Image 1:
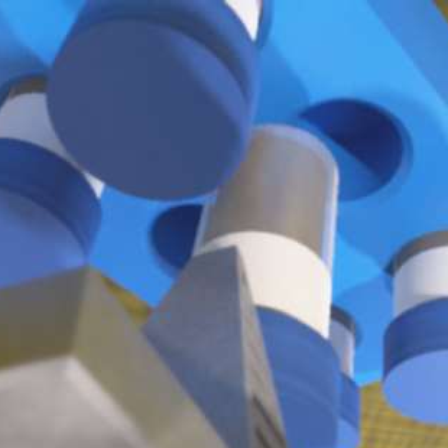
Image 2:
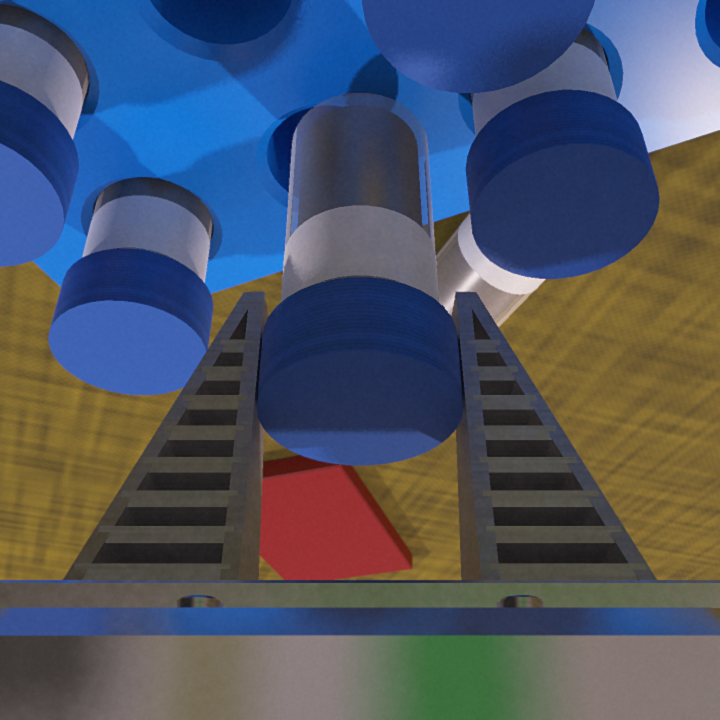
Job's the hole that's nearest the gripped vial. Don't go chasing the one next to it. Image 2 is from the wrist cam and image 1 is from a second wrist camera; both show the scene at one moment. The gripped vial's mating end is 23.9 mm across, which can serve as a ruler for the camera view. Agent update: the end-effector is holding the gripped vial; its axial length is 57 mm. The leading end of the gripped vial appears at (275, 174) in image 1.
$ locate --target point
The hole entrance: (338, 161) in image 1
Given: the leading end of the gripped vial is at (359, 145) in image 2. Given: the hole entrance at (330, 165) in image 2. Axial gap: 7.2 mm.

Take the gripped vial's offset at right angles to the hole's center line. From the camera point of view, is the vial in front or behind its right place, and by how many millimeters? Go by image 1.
In front, 2 mm
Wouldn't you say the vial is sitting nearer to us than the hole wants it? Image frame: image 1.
Yes
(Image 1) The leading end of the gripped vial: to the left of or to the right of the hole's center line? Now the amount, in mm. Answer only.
12 mm left
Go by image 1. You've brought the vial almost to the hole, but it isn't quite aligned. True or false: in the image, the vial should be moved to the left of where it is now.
False
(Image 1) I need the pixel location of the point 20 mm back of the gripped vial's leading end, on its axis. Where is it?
(263, 249)
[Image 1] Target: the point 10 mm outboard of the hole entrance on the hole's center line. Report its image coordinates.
(336, 195)
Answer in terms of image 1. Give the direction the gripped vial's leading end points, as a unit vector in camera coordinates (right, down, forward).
[0.15, -0.81, 0.56]
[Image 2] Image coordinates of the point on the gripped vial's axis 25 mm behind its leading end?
(359, 248)
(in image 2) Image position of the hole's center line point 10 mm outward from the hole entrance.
(329, 201)
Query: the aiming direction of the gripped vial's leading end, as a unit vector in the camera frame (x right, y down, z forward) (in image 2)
[0.00, -0.80, 0.60]
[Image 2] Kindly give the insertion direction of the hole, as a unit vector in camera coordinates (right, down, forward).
[0.00, -0.80, 0.60]
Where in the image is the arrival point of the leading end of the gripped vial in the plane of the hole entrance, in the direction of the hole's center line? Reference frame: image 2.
(359, 119)
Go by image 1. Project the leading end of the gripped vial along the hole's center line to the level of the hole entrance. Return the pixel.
(278, 150)
